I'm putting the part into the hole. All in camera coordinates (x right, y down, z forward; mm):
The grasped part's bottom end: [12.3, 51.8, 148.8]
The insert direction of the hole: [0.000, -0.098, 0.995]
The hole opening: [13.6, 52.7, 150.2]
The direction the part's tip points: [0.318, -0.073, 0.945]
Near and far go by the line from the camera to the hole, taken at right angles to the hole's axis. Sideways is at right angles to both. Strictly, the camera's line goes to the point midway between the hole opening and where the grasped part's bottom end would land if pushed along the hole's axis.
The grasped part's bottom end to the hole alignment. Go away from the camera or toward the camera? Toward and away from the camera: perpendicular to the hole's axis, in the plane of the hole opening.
away
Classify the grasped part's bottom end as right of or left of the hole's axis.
left
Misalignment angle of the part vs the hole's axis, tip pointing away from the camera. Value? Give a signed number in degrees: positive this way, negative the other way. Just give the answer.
5
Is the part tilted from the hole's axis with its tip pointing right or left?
right
